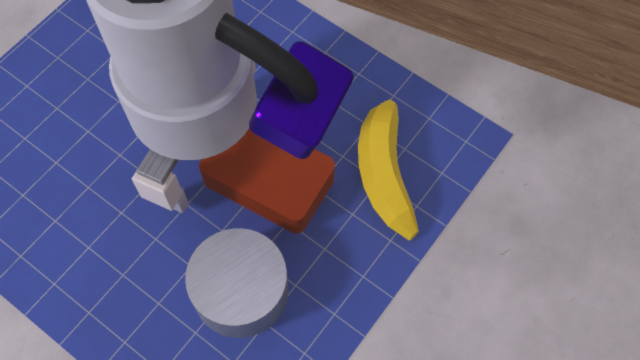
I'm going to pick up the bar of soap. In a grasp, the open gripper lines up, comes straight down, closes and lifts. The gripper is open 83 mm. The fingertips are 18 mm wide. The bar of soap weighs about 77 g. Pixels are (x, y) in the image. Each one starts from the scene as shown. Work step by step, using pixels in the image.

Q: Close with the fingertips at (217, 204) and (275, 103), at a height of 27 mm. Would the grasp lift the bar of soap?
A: Way in: clear.
Between the pads: nothing. They close 3 mm short of it.
Answer: No

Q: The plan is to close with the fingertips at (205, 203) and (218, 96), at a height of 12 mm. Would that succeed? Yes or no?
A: Way in: clear.
The fingers overlap it by 11 mm from their tips.
They meet a corner or a slope.
That's too steep for friction to hold.
Answer: No

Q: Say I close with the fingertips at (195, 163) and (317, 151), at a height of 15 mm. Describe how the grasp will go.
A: Way in: a finger hits the bar of soap at (319, 151).
Answer: A finger hits the bar of soap on the way in.

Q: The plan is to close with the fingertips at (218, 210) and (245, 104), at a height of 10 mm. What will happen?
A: Way in: clear.
The fingers overlap it by 14 mm from their tips.
Width at the pads: 56 mm
Once gripped, the pads press on it about 10° from head-on.
Weight: about 77 g
Center of mass: (267, 172), 29 mm horizontally from the middle of where it's gripped
The pads can hold that.
Answer: It's held firmly, and lifts cleanly.

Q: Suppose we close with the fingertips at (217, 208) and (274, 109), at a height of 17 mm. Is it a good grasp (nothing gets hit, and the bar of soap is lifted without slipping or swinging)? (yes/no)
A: Way in: clear.
The fingers overlap it by 6 mm from their tips.
Width at the pads: 52 mm
Once gripped, the pads press on it about 5° from head-on.
Weight: about 77 g
Center of mass: (267, 172), 16 mm horizontally from the middle of where it's gripped
The pads can hold that.
Answer: yes

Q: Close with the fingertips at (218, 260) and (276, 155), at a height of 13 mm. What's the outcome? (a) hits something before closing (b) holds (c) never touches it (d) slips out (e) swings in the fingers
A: Way in: a finger hits the steel cylinder at (223, 268).
Answer: a

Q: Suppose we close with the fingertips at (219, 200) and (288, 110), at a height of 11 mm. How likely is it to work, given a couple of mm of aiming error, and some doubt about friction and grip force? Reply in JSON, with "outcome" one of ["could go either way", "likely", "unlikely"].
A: Way in: clear.
The fingers overlap it by 13 mm from their tips.
Width at the pads: 51 mm
Once gripped, the pads press on it head-on.
Weight: about 77 g
Center of mass: (267, 172), 15 mm horizontally from the middle of where it's gripped
The pads can hold that.
Answer: {"outcome": "likely"}
